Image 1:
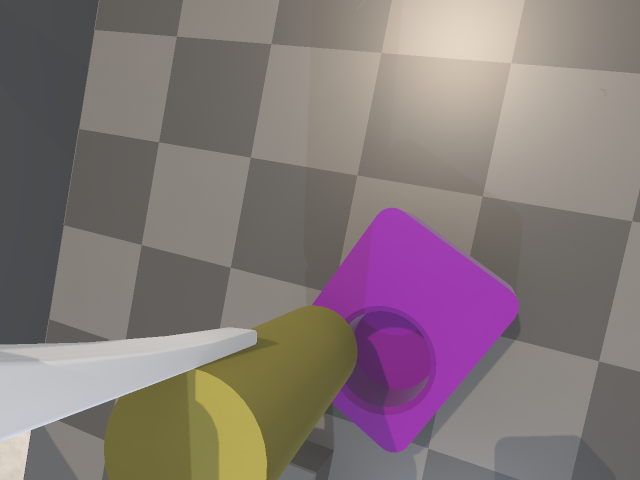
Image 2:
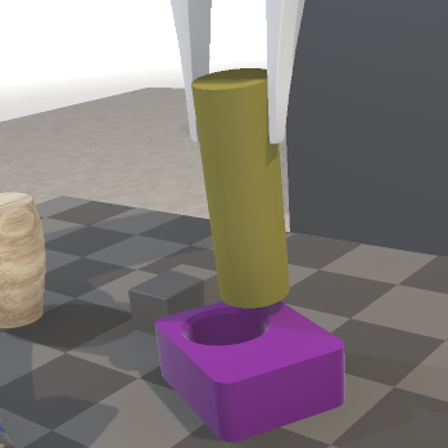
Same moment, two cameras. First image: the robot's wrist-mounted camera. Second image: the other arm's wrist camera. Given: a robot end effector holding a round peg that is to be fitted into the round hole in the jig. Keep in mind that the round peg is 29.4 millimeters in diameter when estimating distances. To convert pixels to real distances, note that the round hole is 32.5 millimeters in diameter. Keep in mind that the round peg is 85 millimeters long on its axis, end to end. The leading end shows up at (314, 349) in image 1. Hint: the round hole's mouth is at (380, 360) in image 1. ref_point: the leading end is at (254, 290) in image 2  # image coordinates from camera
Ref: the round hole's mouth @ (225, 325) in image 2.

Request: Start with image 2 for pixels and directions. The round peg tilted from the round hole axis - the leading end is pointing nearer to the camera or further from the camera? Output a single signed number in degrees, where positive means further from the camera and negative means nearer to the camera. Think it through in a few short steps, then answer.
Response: Leading end at (254, 290)
50 mm back along its center line: (242, 174)
If it were straight, that would be at (246, 170)
The difference has a component of 3.0 px nearer to the camera
At about 0.63 px/mm, that's 3.0 / 0.63 = 4.8 mm
Its back end leans asin(4.8 / 50) = 6° that way, so its leading end points further from the camera
Final answer: 6
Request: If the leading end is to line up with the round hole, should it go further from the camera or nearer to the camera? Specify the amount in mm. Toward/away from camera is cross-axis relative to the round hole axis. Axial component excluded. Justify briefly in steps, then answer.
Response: Image 2: leading end at (254, 290), round hole at (225, 325)
Image 1: leading end at (314, 349), round hole at (380, 360)
Let g be the gap along the axis, d the offset away from image 2's camera, and s the offset to the right in image 2
s ≈ 13.1 mm
In image 2 it looks 13.3 mm out along the axis: 0.91 g + 0.42 d - 0.01 s = 13.3
In image 1 it looks 13.1 mm out along the axis: 0.32 g + 0.89 d - 0.33 s = 13.1
Solving: g = 6.9 mm, d = 17.1 mm
Final answer: Nearer, 17.1 mm
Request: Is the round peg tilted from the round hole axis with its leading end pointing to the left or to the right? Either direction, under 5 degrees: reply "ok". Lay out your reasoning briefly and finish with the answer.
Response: Leading end at (254, 290)
50 mm back along its center line: (242, 174)
If it were straight, that would be at (246, 170)
The difference has a component of 4.9 px to the left
At about 2.6 px/mm, that's 4.9 / 2.6 = 1.9 mm
Its back end leans asin(1.9 / 50) = 2° that way, so its leading end points to the right
Final answer: ok
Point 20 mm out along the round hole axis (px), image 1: (366, 376)
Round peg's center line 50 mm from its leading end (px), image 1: (259, 393)
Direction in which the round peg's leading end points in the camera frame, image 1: [0.22, 0.01, 0.97]
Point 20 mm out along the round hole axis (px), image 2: (221, 278)
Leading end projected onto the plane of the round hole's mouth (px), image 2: (255, 306)
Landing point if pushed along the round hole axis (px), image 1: (321, 345)
